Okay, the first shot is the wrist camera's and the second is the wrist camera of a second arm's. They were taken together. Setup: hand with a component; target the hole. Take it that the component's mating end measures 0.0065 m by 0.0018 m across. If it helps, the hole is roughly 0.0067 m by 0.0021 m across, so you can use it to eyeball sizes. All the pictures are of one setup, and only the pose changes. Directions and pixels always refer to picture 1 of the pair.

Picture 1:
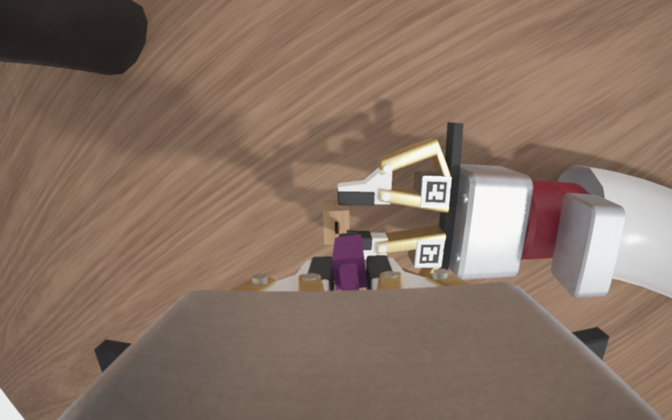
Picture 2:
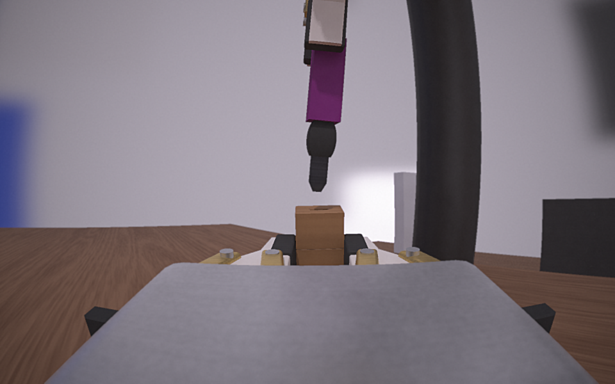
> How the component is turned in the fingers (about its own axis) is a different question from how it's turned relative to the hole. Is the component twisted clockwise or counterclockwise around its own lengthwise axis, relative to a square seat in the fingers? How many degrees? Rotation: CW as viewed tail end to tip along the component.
counterclockwise, 5 deg

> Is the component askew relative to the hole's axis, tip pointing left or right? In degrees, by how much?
right, 3 deg

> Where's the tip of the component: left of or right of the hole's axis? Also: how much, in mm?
right, 5.6 mm

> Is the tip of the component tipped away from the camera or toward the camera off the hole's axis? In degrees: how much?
away, 6 deg

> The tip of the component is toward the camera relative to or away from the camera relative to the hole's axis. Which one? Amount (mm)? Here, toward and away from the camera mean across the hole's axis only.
away, 1.7 mm
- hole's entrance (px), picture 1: (336, 227)
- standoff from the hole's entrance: 7.9 mm

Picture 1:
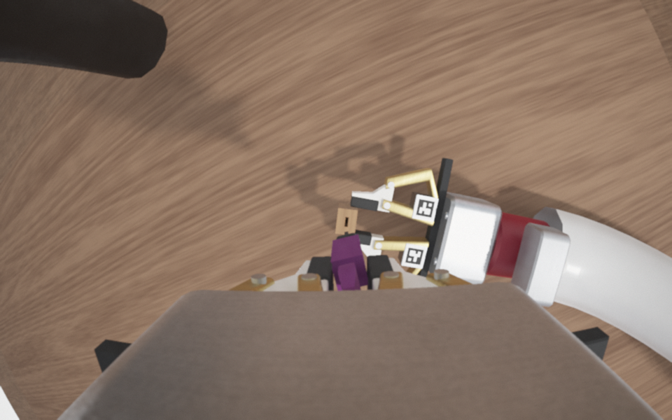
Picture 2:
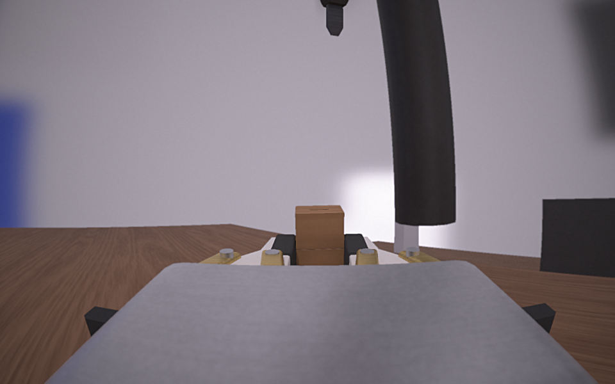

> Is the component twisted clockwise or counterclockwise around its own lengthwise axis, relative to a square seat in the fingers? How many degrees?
counterclockwise, 12 deg

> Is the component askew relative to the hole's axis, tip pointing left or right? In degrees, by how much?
left, 1 deg

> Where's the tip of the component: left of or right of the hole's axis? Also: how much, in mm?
right, 0.6 mm

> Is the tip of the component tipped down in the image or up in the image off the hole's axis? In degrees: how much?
down, 1 deg

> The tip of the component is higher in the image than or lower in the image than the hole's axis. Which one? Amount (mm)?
higher, 7.0 mm
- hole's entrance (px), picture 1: (346, 222)
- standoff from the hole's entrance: 67.2 mm

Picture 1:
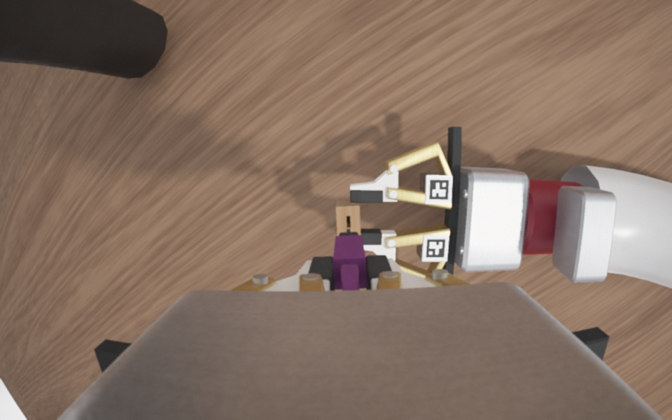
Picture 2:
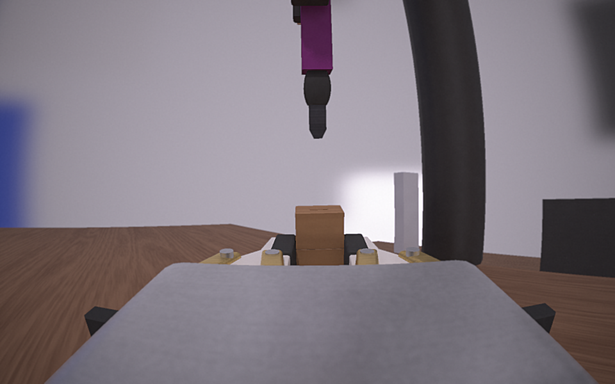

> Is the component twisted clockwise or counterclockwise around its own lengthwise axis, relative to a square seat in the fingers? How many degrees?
counterclockwise, 1 deg

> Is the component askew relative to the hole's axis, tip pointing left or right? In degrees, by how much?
0 deg

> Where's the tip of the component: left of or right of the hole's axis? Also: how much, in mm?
0.0 mm

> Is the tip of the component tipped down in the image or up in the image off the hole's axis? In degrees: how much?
0 deg

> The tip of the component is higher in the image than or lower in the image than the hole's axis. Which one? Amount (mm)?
0.0 mm
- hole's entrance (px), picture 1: (348, 221)
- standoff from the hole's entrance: 27.0 mm

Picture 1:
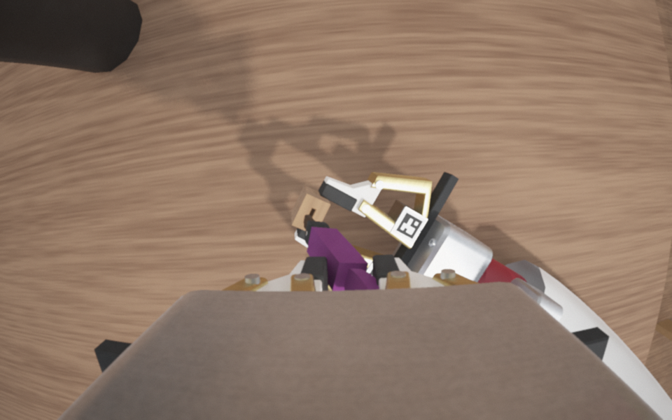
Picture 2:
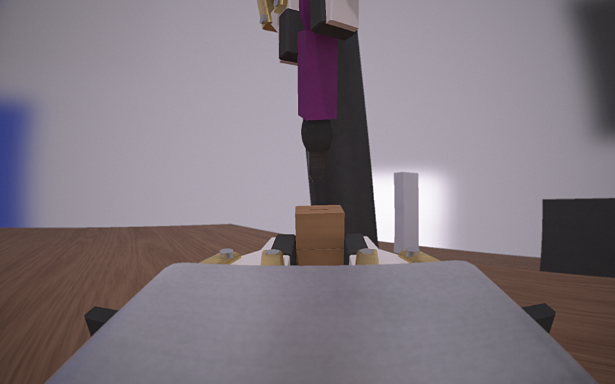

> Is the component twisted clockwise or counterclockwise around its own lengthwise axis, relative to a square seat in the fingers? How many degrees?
clockwise, 16 deg

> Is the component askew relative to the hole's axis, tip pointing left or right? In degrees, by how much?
left, 11 deg

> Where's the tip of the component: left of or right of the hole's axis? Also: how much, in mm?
left, 3.4 mm

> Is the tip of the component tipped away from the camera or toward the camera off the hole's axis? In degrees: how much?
toward, 9 deg

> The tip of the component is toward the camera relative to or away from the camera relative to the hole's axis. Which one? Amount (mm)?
toward, 2.0 mm
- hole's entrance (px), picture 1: (311, 214)
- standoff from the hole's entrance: 10.5 mm
